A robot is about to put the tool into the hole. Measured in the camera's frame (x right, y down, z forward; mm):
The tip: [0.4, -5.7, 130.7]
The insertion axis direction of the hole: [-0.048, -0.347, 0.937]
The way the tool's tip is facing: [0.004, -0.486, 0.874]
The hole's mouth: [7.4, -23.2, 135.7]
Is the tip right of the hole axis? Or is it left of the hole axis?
Left
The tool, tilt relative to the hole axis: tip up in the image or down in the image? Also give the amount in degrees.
Up, 9°
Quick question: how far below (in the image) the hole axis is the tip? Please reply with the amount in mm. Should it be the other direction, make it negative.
15
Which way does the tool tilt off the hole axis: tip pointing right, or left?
Right
